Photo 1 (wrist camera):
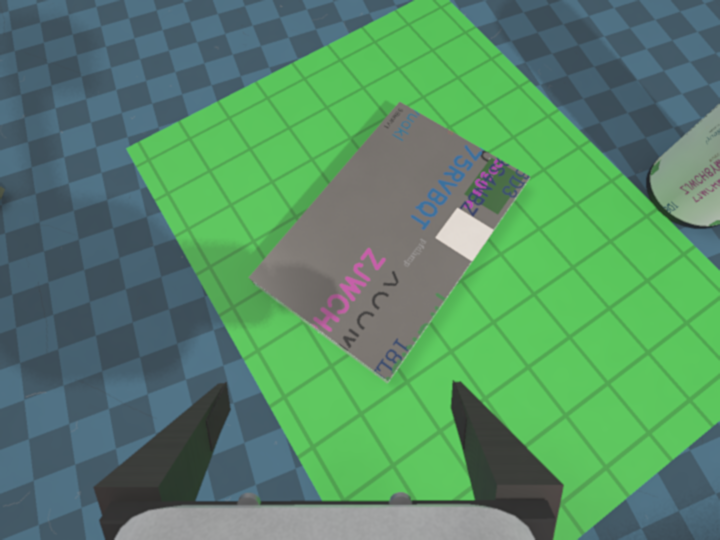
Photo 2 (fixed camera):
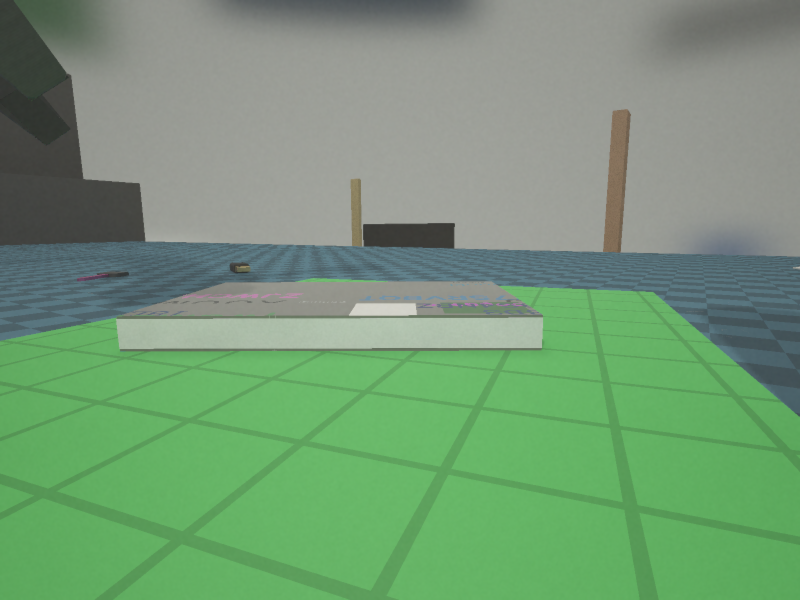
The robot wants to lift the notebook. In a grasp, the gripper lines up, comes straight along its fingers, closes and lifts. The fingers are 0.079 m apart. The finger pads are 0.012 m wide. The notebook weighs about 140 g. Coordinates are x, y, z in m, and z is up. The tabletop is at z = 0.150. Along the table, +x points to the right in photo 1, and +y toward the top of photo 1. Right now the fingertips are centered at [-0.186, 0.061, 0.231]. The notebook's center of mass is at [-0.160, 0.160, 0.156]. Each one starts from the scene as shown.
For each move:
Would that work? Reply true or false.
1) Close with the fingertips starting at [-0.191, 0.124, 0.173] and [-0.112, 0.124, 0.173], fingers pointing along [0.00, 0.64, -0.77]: false
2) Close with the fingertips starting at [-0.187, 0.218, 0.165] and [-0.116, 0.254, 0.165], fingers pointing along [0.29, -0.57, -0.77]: false
